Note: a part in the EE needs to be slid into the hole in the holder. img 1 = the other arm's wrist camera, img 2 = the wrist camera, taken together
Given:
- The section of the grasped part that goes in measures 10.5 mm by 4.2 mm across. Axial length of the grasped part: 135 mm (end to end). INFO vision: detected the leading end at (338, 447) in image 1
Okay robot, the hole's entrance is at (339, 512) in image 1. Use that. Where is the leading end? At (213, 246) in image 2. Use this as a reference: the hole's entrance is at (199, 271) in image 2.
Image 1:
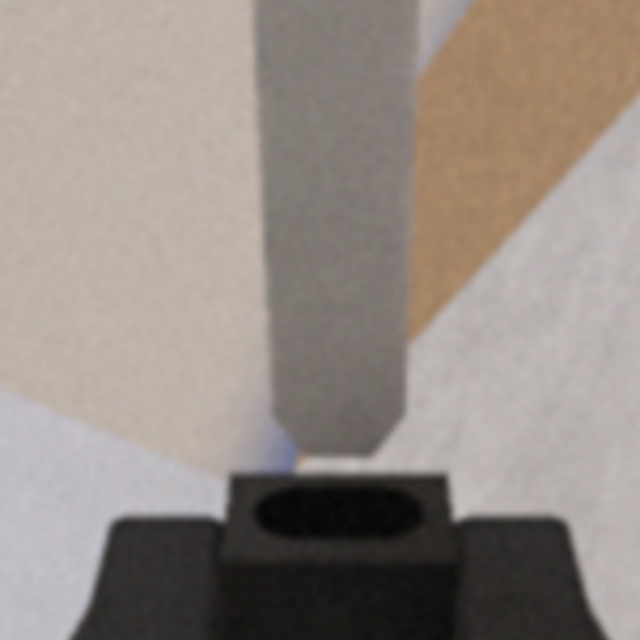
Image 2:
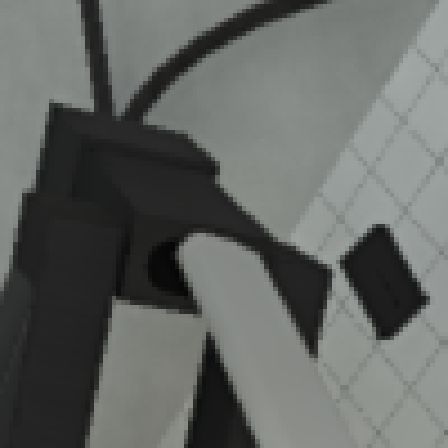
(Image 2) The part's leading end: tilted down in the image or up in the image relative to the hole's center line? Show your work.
Leading end at (213, 246)
30 mm back along its center line: (268, 361)
If it were straight, that would be at (281, 321)
The difference has a component of 39.0 px down in the image
At about 8.64 px/mm, that's 39.0 / 8.64 = 4.5 mm
Its rear end leans asin(4.5 / 30) = 9° that way, so its leading end points up in the image
Answer: up

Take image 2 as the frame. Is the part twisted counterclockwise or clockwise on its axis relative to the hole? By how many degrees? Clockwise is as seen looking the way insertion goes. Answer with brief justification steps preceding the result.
Across its leading end, its midline runs from (189, 240) to (237, 252)
Matched to the hole, that would run from (189, 241) to (237, 250)
So it's rolled about 3° clockwise
Answer: clockwise, 3°

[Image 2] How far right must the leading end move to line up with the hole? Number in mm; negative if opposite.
-1.4

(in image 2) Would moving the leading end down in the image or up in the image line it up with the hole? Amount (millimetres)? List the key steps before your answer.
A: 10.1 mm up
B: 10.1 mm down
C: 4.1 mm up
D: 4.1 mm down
Leading end at (213, 246), hole at (199, 271)
Gap along the axis ≈ 3.2 mm
Pushed straight in, it lands at (207, 239)
Its miss has a component of 31.5 px up in the image
Scale that way ≈ 7.72 px/mm
Offset = 31.5 / 7.72 = 4.1 mm
Answer: D
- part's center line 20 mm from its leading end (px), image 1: (337, 239)
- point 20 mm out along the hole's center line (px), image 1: (339, 284)
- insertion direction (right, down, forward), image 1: [0.00, 0.83, 0.56]
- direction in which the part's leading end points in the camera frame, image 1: [0.01, 0.73, 0.69]
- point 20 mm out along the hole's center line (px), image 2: (241, 321)
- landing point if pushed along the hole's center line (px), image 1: (338, 480)
